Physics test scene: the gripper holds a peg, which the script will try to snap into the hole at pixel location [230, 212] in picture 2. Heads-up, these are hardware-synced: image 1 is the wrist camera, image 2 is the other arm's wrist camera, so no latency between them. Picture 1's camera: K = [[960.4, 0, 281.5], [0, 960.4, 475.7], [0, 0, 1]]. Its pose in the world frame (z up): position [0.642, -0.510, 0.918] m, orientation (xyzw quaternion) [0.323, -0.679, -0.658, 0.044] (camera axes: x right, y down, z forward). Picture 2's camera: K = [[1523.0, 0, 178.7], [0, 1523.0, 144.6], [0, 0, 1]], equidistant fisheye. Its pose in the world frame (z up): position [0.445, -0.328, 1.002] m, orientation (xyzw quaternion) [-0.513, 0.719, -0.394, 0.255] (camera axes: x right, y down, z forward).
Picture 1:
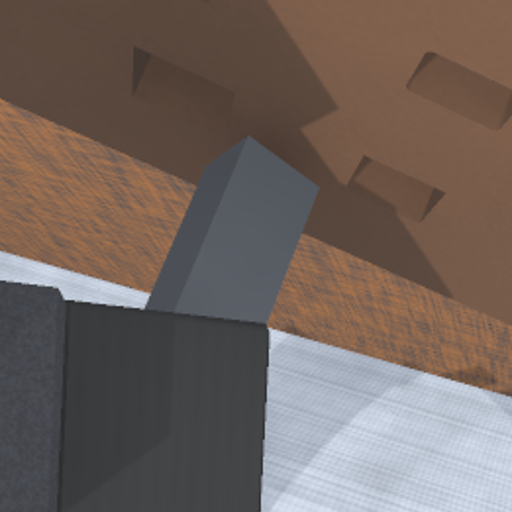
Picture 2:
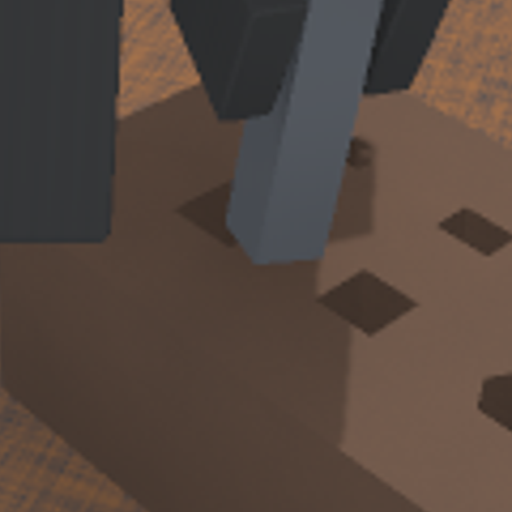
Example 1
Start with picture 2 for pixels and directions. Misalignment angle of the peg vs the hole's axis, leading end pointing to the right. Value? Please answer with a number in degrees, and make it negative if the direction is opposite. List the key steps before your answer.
Leading end at (273,240)
30 mm back along its center line: (314,52)
If it were straight, that would be at (290,60)
The difference has a component of 23.9 px to the right
At about 7.52 px/mm, that's 23.9 / 7.52 = 3.2 mm
Its tail end leans asin(3.2 / 30) = 6° that way, so its leading end points to the left
Final answer: -6
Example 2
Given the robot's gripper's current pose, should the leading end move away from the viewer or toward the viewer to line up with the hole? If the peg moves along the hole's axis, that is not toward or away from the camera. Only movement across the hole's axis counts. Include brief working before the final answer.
Picture 2: leading end at (273,240), hole at (230,212)
Picture 1: leading end at (261,176), hole at (181,94)
Let g be the gap along the axis, d the offset away from picture 2's camera, and s the offset to the right in picture 2
s ≈ 6.6 mm
In picture 2 it looks -3.6 mm out along the axis: 0.8 g + 0.59 d - 0.01 s = -3.6
In picture 1 it looks 4.1 mm out along the axis: 0.91 g - 0.27 d - 0.33 s = 4.1
Solving: g = 3.7 mm, d = -10.9 mm
Final answer: Away
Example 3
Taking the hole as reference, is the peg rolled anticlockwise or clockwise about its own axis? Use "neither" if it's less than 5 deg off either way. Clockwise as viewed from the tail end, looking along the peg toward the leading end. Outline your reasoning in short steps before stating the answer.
Across its leading end, its midline runs from (239,243) to (306,237)
Matched to the hole, that would run from (247,251) to (298,230)
So it's rolled about 21° clockwise
Final answer: Clockwise
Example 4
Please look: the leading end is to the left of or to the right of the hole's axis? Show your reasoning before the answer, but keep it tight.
Leading end at (273,240), hole at (230,212)
Gap along the axis ≈ 3.6 mm
Pushed straight in, it lands at (271,260)
Its miss has a component of 44.9 px to the right
Scale that way ≈ 6.79 px/mm
Offset = 44.9 / 6.79 = 6.6 mm
Final answer: Right
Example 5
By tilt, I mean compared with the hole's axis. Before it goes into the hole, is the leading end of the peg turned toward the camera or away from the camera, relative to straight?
toward
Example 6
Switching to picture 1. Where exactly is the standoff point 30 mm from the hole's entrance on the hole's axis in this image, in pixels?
(81,324)
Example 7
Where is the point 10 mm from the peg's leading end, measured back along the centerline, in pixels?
(233,245)
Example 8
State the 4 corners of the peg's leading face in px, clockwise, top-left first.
(205,166), (248,135), (319,187), (273,213)
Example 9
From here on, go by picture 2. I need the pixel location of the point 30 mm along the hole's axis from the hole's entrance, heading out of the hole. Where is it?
(242,39)
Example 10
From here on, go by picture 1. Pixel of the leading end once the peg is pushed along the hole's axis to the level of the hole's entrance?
(272,150)
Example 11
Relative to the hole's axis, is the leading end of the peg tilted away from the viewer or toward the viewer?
Away
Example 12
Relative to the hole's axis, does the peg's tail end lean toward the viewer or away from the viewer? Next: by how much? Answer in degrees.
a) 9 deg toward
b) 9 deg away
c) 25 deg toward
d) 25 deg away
a
